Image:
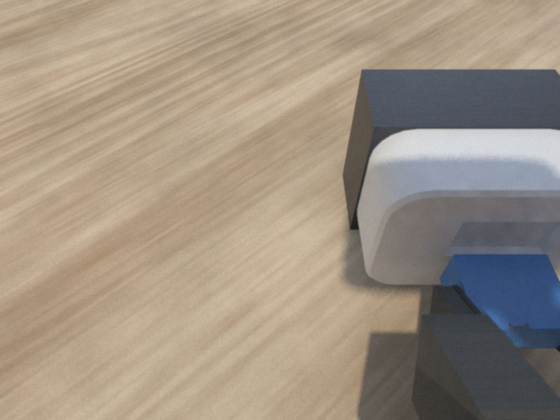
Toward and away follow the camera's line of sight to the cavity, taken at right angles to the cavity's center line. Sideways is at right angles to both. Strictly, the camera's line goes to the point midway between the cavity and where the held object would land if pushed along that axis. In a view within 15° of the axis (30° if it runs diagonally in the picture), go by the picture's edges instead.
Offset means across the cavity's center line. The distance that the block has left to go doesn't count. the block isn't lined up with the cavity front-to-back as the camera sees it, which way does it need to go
forward, toward the camera
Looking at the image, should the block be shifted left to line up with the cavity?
No
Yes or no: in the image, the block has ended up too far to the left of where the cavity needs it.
Yes
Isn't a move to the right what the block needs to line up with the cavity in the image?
Yes
